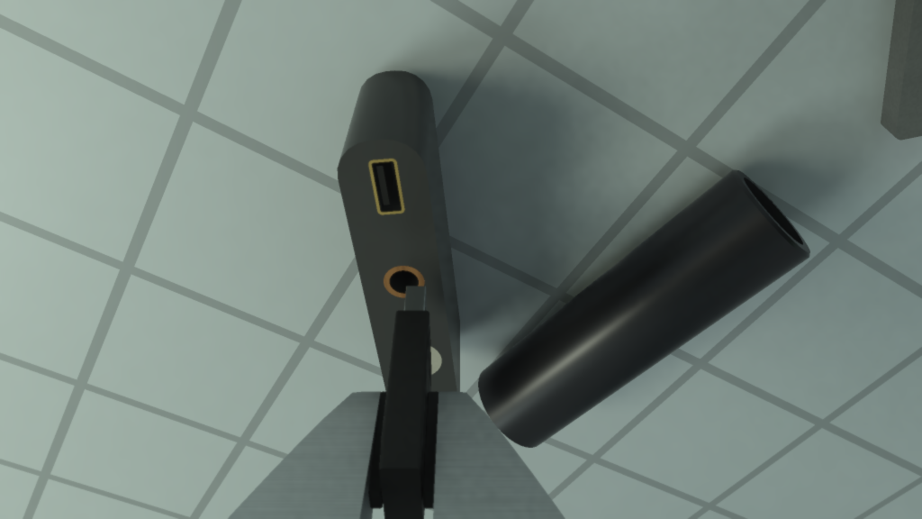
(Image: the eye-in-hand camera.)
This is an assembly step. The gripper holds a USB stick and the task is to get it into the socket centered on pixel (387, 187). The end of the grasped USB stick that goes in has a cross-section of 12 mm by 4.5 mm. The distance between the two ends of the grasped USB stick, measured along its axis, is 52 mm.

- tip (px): [417, 305]
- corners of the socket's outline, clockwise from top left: [371, 162], [393, 161], [402, 210], [380, 212]
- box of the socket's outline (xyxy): [371, 161, 402, 212]
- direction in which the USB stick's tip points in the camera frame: [0.00, -0.60, 0.80]

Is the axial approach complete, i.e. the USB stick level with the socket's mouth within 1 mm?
no
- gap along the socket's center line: 5 mm
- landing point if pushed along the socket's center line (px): [418, 291]
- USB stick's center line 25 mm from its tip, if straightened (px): [410, 385]

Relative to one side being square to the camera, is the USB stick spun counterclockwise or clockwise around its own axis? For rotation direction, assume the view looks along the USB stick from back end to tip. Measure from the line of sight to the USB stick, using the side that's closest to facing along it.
counterclockwise

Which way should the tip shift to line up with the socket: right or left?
left

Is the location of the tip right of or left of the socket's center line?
right

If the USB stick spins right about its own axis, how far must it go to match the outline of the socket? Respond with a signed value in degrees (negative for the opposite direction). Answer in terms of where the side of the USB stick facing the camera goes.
-5

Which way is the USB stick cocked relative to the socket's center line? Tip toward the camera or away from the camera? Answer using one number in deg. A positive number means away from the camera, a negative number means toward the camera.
0

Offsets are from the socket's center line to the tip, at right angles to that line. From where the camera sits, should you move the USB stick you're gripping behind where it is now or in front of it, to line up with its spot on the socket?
In front

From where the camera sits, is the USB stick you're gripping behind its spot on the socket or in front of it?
Behind
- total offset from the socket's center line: 29 mm
